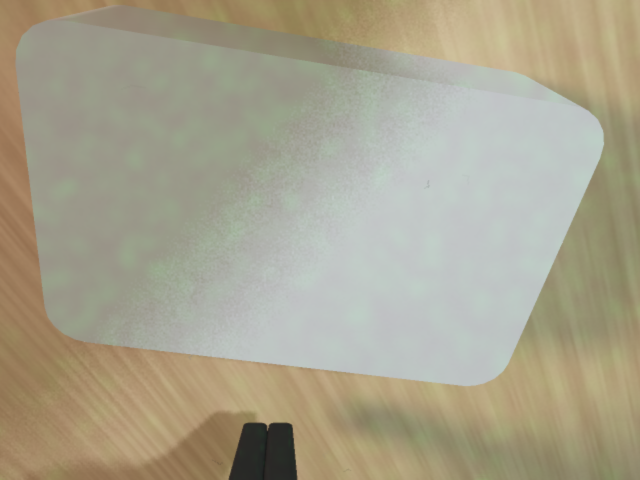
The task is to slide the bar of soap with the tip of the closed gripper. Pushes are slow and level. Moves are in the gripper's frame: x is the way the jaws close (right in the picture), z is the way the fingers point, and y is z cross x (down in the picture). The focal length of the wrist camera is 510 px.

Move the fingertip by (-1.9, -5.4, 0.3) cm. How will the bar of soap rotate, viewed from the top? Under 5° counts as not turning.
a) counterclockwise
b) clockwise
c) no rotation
b

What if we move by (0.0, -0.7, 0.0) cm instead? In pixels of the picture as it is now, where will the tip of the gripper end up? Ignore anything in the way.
(267, 417)

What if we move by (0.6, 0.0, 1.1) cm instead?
(295, 401)
